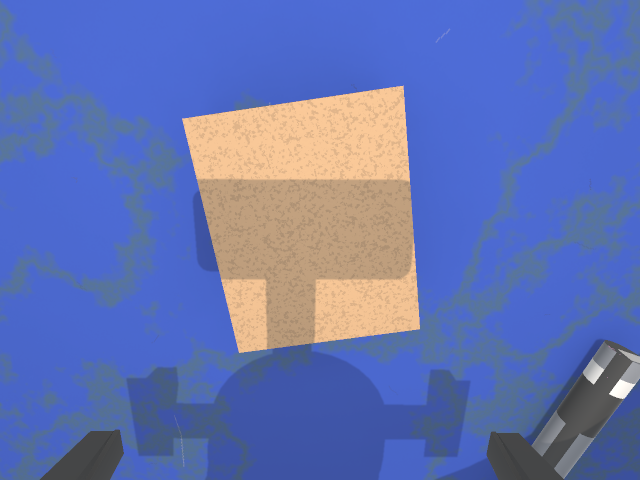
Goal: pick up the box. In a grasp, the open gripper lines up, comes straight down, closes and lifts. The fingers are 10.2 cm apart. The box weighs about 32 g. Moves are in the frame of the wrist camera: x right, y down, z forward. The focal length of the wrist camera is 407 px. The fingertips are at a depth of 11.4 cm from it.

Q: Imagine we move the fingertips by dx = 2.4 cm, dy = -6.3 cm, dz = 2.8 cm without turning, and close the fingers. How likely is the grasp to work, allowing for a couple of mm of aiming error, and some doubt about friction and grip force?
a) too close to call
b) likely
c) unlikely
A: c
